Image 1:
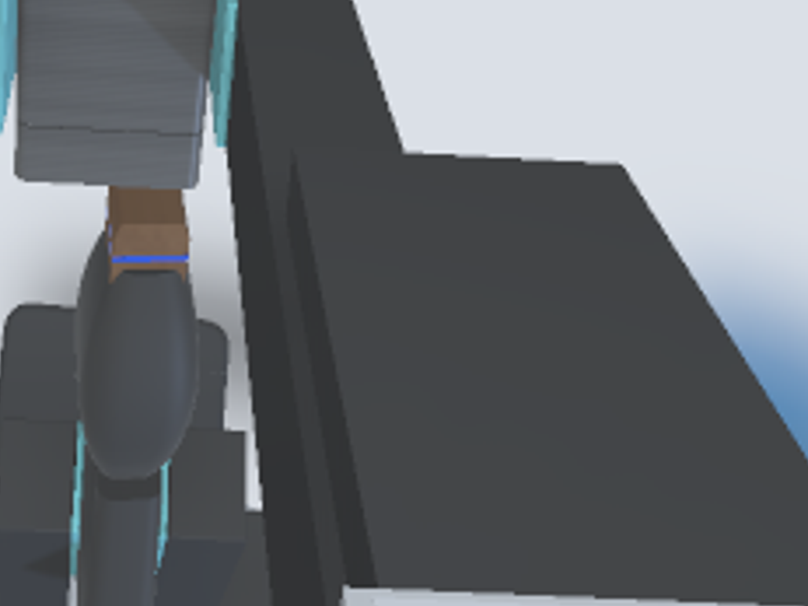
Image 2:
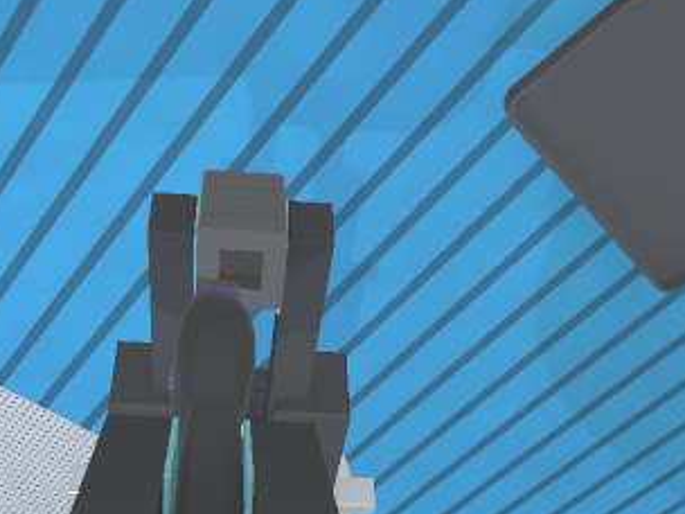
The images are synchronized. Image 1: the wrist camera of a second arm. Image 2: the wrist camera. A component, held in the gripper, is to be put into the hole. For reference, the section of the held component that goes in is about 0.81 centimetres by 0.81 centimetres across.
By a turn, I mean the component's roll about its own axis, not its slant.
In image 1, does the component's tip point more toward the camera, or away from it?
Toward
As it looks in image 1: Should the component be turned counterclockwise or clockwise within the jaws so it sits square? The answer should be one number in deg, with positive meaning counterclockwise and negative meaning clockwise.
-6
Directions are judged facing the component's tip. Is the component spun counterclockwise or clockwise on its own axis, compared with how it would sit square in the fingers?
Counterclockwise
